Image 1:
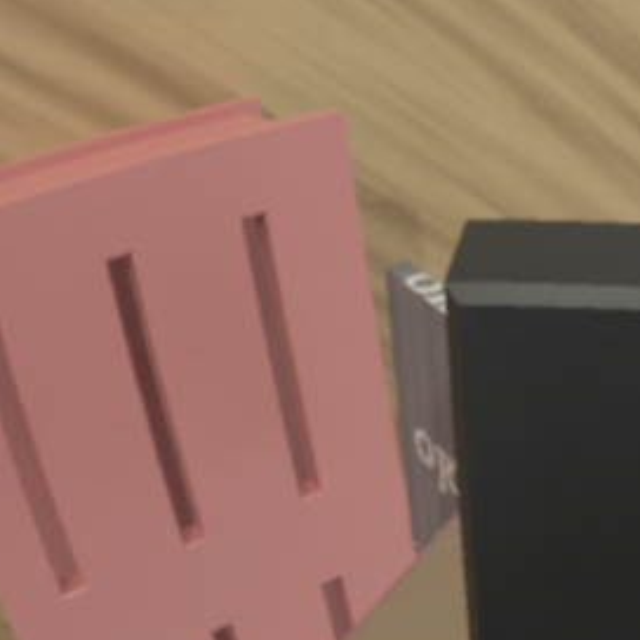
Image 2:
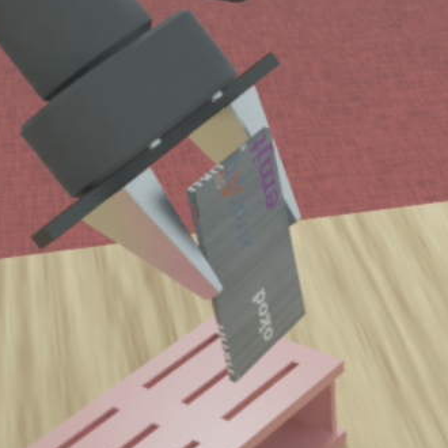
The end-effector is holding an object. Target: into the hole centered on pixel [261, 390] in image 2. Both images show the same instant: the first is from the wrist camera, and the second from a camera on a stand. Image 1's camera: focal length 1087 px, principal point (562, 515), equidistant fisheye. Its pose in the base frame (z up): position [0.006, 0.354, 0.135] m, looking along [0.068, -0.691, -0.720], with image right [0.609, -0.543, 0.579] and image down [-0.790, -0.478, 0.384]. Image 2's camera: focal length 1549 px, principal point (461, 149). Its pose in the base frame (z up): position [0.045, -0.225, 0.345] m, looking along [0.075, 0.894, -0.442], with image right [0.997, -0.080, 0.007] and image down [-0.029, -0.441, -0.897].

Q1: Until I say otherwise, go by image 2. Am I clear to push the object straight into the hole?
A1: No. Swing the object's tail end 7° right and 5° away from the camera, pivoting on its leading end. Move the object 3.9 mm left and 7.0 mm away from the camera. Then push it straight in.
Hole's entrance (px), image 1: (283, 363)
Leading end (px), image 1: (408, 415)
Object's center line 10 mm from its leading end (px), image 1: (445, 451)
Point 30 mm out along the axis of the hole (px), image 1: (373, 428)
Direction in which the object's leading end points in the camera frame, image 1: [-0.56, -0.52, 0.65]
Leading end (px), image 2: (268, 346)
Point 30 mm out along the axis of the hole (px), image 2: (257, 325)
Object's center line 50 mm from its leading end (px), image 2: (246, 240)
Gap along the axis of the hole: 24.3 mm
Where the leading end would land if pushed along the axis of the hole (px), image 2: (271, 399)
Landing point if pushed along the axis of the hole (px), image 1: (332, 365)
